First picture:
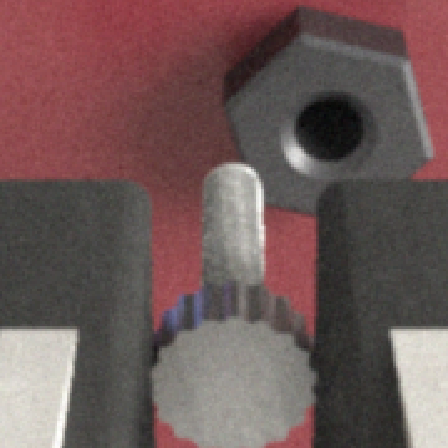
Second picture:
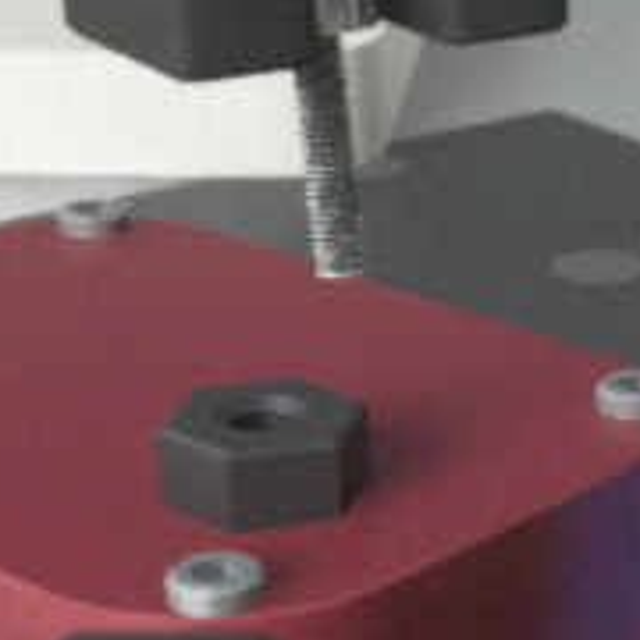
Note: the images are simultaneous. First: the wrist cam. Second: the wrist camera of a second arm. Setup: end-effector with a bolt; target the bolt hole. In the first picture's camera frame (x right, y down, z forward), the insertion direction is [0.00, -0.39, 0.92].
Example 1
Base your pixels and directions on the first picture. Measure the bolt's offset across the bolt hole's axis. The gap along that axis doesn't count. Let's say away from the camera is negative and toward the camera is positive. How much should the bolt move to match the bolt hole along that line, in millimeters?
-0.7 mm
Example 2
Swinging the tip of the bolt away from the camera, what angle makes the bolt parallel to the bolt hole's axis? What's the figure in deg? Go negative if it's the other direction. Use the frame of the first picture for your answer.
6
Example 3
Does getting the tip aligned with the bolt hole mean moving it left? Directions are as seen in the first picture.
No
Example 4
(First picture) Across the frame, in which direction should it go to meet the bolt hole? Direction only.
right
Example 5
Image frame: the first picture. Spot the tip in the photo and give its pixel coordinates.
(231, 187)
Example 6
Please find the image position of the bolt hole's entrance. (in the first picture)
(329, 135)
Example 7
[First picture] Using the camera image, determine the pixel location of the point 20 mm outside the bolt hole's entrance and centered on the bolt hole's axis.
(350, 314)
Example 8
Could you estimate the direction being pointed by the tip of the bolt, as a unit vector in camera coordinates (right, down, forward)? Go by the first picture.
[0.00, -0.49, 0.87]
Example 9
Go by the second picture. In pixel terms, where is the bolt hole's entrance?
(262, 412)
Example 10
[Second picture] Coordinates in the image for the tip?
(342, 272)
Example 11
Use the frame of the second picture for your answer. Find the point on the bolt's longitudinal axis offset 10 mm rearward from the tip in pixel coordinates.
(321, 94)
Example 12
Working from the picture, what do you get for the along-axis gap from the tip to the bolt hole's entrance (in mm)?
7.5
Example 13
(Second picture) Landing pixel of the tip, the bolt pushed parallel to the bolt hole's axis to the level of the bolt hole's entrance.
(350, 394)
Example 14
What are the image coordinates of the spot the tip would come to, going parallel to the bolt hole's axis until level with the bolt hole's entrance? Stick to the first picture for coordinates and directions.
(231, 128)
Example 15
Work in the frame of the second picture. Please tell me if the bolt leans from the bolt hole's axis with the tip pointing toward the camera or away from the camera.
Toward
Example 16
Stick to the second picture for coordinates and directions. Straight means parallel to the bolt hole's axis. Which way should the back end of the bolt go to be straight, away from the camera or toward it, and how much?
Toward the camera, 5 degrees.
